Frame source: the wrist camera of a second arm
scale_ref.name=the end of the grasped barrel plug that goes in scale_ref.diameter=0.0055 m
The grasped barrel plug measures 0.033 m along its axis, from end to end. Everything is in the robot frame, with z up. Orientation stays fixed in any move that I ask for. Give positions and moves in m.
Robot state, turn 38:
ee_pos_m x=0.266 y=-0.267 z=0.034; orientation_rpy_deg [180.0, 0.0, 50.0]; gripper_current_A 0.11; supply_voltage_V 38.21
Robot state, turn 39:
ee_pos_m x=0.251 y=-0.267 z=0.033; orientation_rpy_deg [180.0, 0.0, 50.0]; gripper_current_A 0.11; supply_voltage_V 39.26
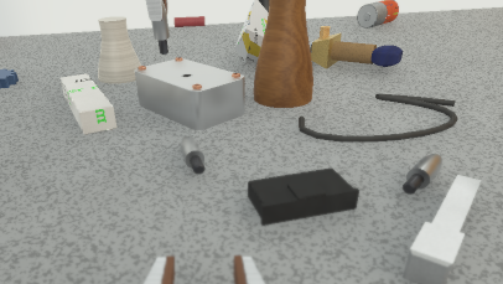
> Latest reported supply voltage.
39.26 V

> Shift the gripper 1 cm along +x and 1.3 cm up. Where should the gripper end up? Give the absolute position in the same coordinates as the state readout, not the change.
x=0.261 y=-0.267 z=0.046
